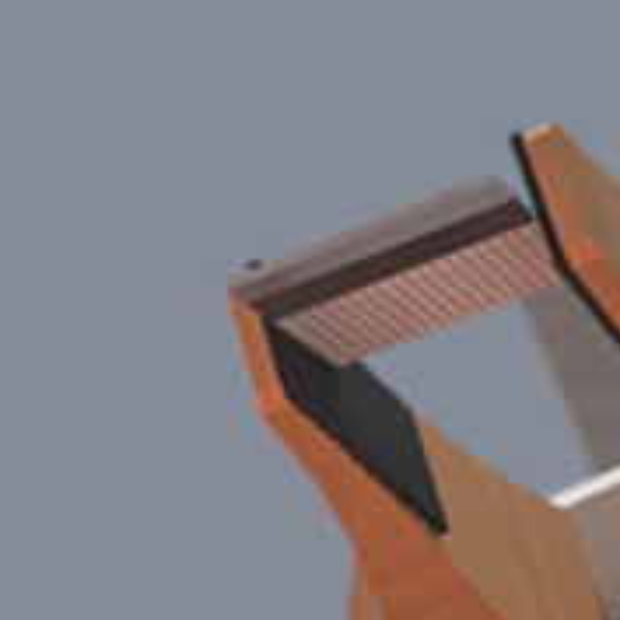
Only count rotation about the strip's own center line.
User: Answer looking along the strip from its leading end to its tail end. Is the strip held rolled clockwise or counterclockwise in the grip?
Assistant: Clockwise
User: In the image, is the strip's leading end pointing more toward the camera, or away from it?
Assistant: Toward
